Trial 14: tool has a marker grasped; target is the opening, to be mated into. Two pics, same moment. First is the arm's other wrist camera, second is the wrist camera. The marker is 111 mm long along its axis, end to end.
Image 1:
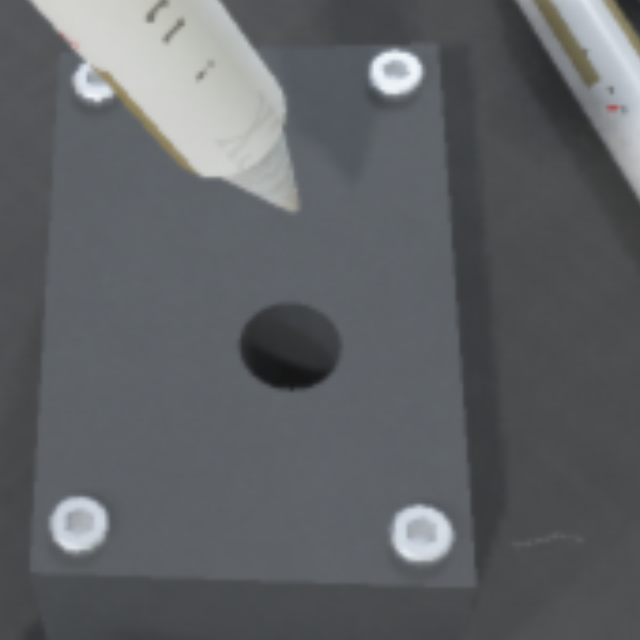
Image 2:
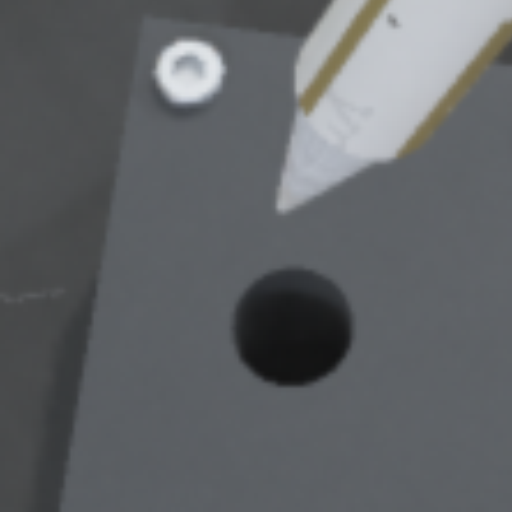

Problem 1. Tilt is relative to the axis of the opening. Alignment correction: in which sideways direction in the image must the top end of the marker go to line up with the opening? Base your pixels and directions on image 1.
Right

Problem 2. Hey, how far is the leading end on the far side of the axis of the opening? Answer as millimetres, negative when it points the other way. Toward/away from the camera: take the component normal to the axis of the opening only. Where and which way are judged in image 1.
-2.9

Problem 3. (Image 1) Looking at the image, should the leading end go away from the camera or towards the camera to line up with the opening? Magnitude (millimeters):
away, 2.9 mm

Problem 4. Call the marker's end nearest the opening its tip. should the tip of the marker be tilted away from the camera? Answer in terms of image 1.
no

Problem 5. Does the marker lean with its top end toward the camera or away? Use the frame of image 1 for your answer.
toward
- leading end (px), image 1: (294, 207)
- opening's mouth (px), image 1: (290, 346)
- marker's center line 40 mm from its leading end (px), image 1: (158, 38)
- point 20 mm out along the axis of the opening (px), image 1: (295, 259)
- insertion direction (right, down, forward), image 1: [0.18, 0.51, 0.84]
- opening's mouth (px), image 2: (292, 327)
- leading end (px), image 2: (283, 205)
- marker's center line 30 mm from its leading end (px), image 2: (400, 47)
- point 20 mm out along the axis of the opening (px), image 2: (281, 281)
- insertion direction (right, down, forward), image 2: [-0.12, 0.25, 0.96]
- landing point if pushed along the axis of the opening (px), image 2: (302, 298)
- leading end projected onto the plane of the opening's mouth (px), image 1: (286, 368)

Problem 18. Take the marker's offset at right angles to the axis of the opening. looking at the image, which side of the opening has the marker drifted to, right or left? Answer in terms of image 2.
right

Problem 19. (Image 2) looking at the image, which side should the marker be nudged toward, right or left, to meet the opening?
left
